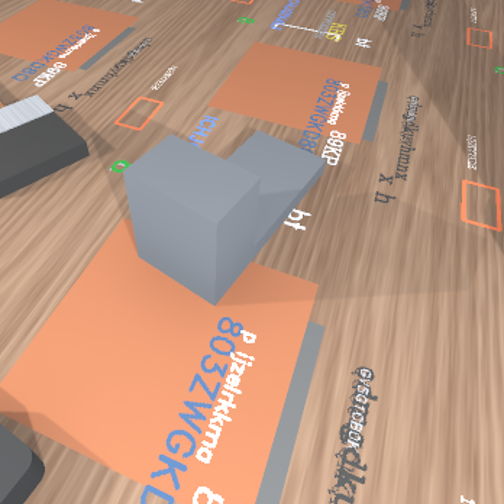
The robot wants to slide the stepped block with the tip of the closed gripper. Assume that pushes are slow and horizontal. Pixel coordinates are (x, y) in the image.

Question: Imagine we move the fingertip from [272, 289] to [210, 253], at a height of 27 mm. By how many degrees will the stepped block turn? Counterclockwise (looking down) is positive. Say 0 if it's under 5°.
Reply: -17
